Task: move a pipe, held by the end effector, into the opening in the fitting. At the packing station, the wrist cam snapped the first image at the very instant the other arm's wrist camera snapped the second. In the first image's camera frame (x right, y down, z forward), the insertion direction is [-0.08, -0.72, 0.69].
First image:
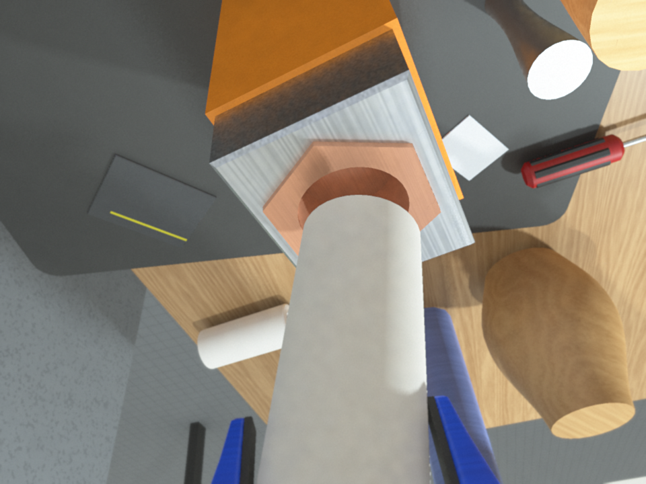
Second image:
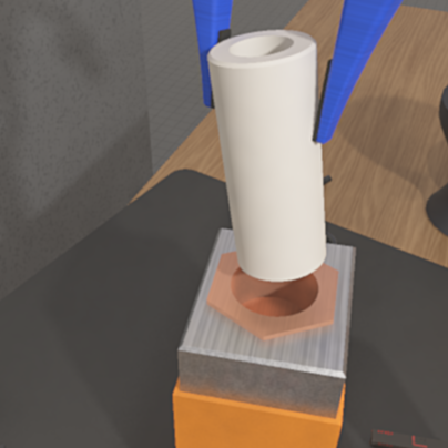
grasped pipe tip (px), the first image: (360, 239)
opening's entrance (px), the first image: (353, 211)
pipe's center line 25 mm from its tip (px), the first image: (356, 306)
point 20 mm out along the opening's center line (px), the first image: (361, 257)
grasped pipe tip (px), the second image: (281, 254)
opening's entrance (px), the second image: (274, 285)
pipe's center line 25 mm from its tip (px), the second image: (276, 199)
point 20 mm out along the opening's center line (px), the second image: (278, 247)
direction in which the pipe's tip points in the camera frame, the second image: [0.13, 0.80, 0.59]
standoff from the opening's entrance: 15.0 mm
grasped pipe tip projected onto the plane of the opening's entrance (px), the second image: (278, 281)
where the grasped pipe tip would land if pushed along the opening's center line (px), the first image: (354, 205)

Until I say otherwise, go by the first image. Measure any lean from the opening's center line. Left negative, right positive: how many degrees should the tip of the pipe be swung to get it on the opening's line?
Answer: -10°

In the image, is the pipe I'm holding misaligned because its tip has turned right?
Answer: Yes

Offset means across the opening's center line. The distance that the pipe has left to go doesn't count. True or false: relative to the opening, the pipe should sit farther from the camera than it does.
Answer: True

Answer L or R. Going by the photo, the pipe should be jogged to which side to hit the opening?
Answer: L

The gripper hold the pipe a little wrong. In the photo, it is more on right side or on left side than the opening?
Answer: Right side
